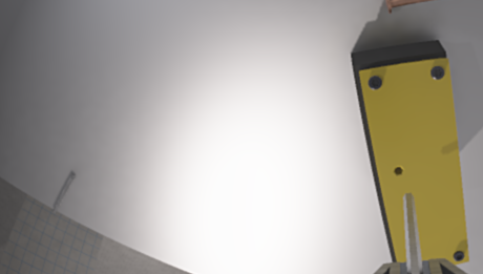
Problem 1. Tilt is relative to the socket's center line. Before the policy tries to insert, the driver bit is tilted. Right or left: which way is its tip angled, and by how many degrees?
Right, 6 degrees

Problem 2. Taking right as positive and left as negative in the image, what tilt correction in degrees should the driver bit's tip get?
-6°

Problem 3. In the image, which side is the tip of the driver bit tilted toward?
Right
